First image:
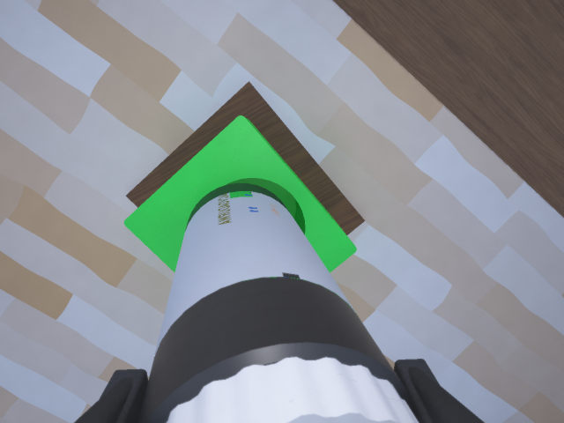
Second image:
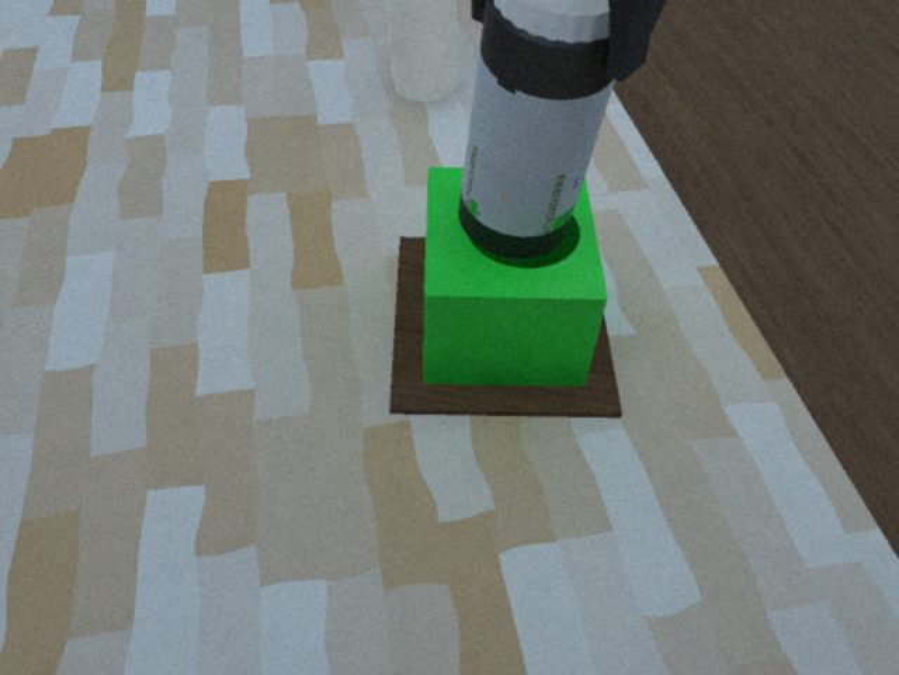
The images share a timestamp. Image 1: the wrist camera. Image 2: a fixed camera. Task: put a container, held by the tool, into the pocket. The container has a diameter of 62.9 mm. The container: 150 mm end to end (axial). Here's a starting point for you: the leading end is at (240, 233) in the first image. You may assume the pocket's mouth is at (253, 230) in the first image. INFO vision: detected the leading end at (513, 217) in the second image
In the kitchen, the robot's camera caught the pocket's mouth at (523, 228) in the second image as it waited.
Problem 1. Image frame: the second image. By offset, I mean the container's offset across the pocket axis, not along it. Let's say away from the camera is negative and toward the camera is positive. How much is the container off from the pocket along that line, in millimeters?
-3 mm

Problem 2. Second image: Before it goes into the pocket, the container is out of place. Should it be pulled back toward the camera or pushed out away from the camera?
Pulled back

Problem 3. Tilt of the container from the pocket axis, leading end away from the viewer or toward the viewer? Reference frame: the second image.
Away

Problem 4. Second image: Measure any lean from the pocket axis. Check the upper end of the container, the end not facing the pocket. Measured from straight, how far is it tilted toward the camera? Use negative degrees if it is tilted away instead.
8°

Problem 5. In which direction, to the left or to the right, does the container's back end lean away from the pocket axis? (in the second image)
Right

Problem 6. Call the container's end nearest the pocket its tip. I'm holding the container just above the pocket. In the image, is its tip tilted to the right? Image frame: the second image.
No
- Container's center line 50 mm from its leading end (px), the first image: (247, 273)
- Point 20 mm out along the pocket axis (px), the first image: (252, 240)
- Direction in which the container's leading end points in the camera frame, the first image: [-0.18, -0.31, 0.93]
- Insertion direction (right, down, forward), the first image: [-0.06, -0.24, 0.97]
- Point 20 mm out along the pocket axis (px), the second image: (527, 201)
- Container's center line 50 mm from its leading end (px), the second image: (527, 152)
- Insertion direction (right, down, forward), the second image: [-0.03, 0.67, 0.74]
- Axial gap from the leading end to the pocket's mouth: 4 mm
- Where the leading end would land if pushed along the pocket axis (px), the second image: (512, 223)
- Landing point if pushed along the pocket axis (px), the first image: (241, 231)

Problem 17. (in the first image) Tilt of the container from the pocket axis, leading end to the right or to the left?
Left
